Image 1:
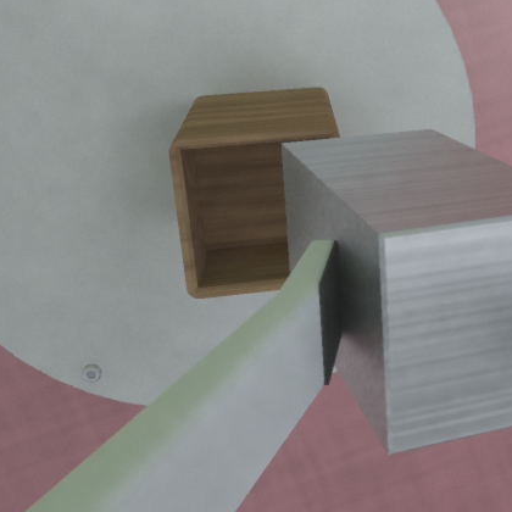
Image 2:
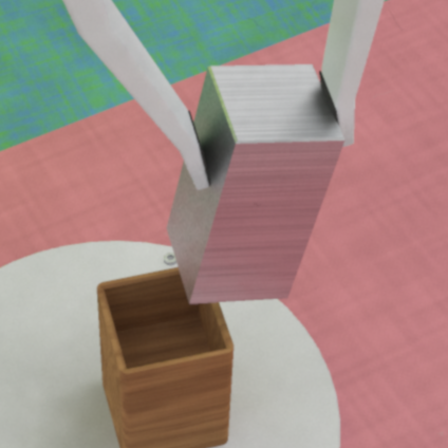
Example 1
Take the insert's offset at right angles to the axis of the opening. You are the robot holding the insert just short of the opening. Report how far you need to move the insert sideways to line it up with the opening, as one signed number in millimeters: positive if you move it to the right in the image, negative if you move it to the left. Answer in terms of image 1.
-23.2 mm

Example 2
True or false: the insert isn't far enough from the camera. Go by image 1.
True

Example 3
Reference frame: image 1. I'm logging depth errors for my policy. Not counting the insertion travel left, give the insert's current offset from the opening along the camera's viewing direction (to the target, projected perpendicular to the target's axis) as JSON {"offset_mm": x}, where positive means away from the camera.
{"offset_mm": -4.0}

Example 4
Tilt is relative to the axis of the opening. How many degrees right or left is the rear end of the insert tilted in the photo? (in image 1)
11° right.

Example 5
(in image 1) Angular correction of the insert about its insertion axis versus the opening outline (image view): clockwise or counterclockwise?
counterclockwise

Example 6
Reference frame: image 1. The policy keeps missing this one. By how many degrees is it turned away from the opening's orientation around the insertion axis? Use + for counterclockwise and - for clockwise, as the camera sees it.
-2°

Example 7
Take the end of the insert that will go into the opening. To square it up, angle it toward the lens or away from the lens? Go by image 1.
Toward the lens

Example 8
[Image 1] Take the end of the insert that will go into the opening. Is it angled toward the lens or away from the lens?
Away from the lens

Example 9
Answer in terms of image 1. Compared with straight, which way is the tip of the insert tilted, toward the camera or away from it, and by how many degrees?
Away from the camera, 2°
